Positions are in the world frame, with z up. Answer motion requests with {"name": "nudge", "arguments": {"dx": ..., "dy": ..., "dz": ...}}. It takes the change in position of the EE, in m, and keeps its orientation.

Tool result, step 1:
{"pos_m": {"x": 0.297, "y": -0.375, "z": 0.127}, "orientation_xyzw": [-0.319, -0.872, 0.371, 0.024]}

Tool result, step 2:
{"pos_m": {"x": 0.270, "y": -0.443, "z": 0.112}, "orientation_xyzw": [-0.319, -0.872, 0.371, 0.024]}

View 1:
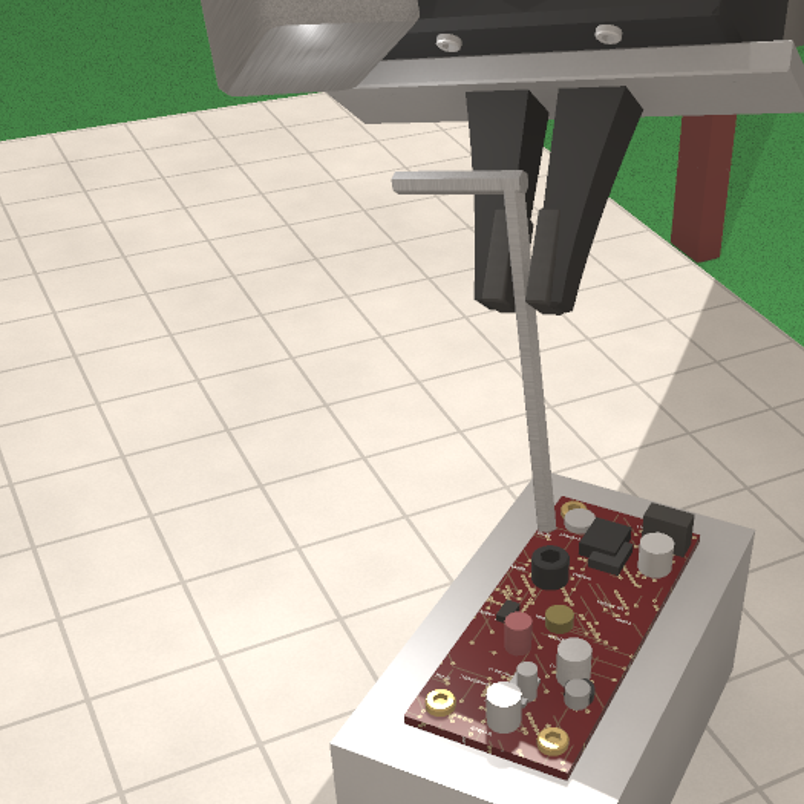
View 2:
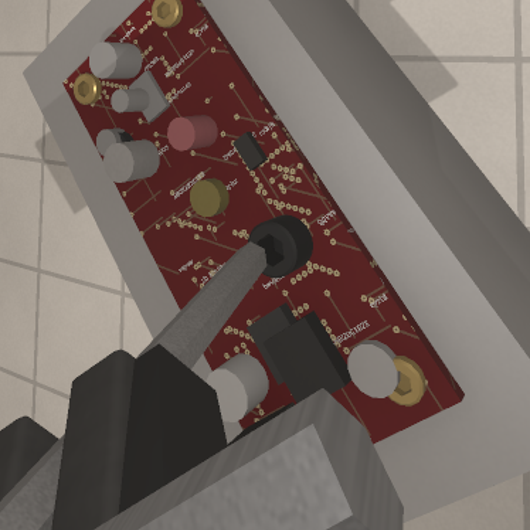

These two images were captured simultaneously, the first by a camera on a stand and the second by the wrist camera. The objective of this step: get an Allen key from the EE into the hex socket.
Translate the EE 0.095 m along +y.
{"name": "nudge", "arguments": {"dx": 0.000, "dy": 0.095, "dz": 0.000}}
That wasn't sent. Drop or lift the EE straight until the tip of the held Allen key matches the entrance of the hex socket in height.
{"name": "nudge", "arguments": {"dx": 0.000, "dy": 0.000, "dz": -0.007}}
